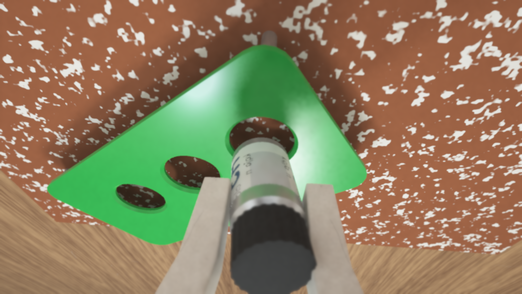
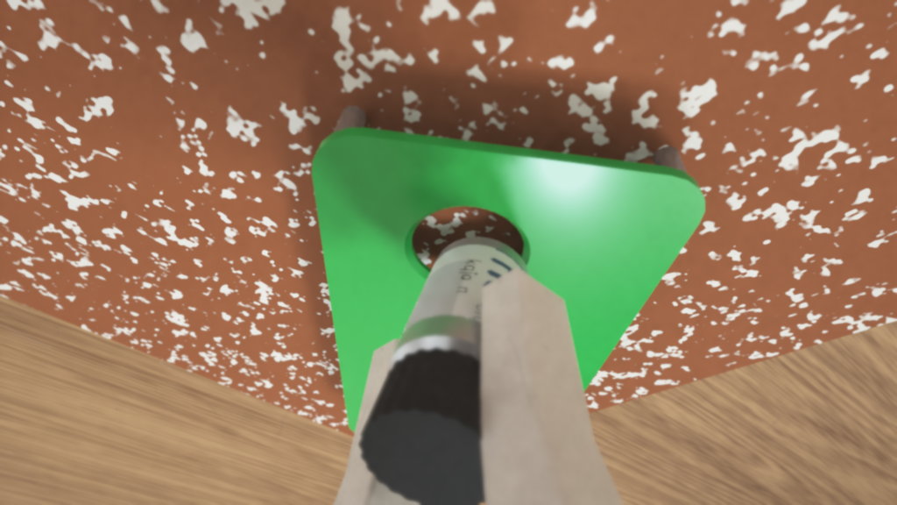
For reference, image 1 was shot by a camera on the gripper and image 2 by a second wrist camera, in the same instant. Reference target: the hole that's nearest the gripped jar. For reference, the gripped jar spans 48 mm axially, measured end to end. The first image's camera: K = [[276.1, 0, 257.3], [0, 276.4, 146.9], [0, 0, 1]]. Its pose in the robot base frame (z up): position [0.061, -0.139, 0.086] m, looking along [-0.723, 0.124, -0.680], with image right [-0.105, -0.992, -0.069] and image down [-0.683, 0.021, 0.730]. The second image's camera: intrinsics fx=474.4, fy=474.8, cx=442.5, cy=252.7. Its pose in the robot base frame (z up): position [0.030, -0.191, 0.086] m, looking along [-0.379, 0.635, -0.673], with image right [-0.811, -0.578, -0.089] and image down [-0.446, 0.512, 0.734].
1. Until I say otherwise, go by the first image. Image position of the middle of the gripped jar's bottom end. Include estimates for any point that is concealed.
(259, 159)

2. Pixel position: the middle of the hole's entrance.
(261, 144)

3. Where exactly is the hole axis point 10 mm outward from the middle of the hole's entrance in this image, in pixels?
(259, 165)

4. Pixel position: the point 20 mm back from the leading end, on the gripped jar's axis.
(264, 192)

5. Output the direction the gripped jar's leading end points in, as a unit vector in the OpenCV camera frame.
[-0.06, -0.50, 0.87]

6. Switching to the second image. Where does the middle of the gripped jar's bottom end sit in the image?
(482, 275)

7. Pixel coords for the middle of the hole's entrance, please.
(466, 253)

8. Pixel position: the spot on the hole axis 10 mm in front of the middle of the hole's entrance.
(464, 288)

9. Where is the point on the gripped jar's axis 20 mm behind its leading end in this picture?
(466, 332)

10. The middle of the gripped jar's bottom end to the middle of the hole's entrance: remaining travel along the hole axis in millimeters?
2.9 mm

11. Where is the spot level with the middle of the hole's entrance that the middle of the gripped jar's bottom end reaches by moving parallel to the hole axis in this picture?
(482, 265)

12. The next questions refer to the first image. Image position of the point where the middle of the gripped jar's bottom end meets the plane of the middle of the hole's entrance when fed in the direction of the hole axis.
(260, 153)

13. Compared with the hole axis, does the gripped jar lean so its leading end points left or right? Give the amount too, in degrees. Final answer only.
6° left

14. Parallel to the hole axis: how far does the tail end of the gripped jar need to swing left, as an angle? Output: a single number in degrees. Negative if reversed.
6

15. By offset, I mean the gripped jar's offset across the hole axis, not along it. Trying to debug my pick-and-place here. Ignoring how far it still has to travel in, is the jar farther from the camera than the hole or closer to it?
Farther

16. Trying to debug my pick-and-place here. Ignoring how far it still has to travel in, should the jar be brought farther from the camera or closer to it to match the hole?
Closer

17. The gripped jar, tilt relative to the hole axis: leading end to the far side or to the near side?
Far side
